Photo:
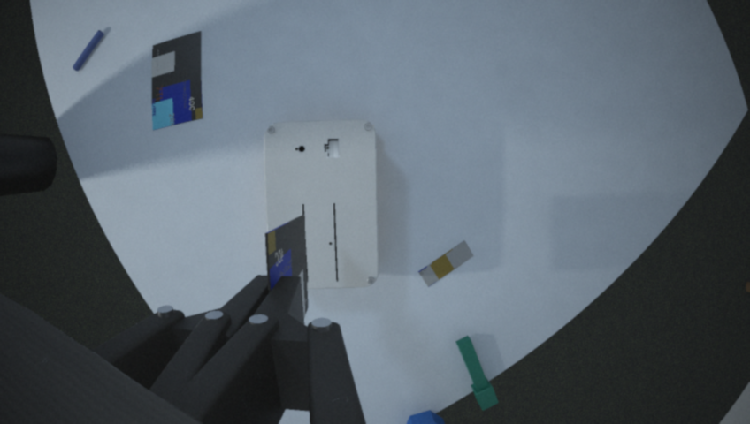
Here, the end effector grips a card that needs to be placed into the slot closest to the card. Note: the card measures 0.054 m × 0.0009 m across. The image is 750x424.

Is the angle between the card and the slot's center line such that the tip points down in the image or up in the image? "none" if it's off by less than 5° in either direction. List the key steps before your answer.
Tip at (305, 261)
30 mm back along its center line: (297, 274)
If it were straight, that would be at (298, 278)
The difference has a component of 3.2 px up in the image
At about 1.99 px/mm, that's 3.2 / 1.99 = 1.6 mm
Its back end leans asin(1.6 / 30) = 3° that way, so its tip points down in the image
Answer: none

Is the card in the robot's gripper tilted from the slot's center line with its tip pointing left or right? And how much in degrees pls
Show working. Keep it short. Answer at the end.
Tip at (305, 261)
30 mm back along its center line: (297, 274)
If it were straight, that would be at (298, 278)
The difference has a component of 0.4 px left
At about 2.05 px/mm, that's 0.4 / 2.05 = 0.2 mm
Its back end leans asin(0.2 / 30) = 0° that way
Answer: 0°

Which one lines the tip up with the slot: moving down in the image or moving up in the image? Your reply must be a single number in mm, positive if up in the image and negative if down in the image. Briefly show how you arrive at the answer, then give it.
Tip at (305, 261), slot at (305, 244)
Gap along the axis ≈ 37.8 mm
Pushed straight in, it lands at (312, 247)
Its miss has a component of 3.3 px down in the image
Scale that way ≈ 1.44 px/mm
Offset = 3.3 / 1.44 = 2.3 mm
Answer: 2.3

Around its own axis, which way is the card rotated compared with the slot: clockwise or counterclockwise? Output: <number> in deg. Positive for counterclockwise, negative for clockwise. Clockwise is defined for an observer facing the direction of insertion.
-1
